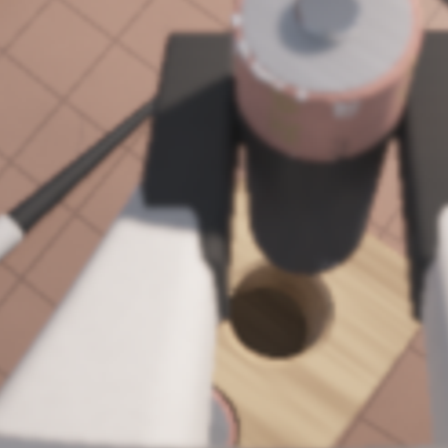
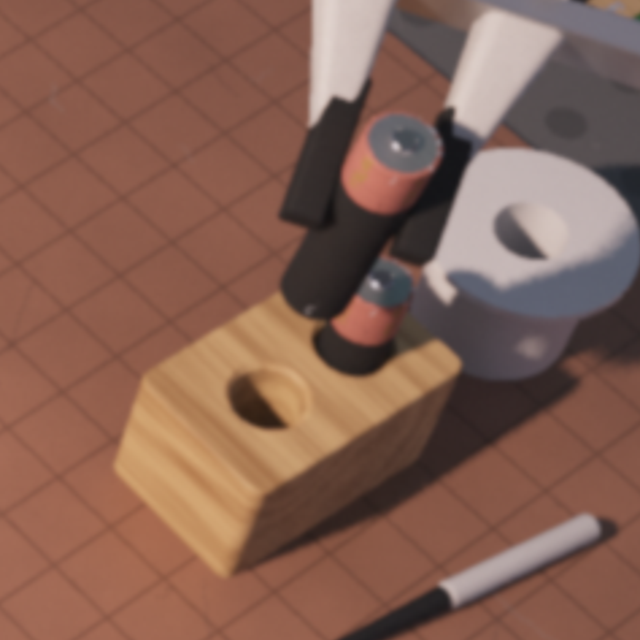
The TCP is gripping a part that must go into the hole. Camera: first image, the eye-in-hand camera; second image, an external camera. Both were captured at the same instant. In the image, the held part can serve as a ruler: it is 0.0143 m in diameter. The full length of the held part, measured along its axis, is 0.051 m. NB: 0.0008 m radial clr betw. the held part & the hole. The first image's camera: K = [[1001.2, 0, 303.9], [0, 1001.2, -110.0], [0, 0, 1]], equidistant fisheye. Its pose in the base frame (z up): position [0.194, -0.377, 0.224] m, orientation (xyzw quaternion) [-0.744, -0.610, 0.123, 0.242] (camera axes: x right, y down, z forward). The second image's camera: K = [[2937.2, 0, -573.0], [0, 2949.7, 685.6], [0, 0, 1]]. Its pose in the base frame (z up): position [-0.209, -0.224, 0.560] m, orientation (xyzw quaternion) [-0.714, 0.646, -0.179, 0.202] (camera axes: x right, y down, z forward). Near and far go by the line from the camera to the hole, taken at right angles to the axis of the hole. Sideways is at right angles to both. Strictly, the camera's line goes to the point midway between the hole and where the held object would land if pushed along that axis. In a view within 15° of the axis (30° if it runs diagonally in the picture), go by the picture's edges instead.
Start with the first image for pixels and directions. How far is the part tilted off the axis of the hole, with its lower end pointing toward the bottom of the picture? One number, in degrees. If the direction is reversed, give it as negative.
6
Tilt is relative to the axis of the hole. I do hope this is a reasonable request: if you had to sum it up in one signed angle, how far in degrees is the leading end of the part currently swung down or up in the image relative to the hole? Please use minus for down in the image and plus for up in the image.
-6°
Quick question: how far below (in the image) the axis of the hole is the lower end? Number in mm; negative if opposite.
-6.2
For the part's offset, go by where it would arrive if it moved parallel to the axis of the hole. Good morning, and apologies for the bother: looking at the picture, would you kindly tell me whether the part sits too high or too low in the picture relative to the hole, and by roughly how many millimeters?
Too high, by 6.2 mm
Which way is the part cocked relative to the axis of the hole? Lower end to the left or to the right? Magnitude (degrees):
5° right
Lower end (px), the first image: (307, 219)
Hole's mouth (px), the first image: (278, 311)
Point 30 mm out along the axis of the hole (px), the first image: (298, 284)
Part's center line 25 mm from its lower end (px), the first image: (315, 141)
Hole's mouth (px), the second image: (268, 396)
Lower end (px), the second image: (315, 291)
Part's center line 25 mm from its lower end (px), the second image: (357, 220)
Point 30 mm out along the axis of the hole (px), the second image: (304, 306)
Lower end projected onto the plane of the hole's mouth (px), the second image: (264, 419)
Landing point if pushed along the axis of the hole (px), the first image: (277, 273)
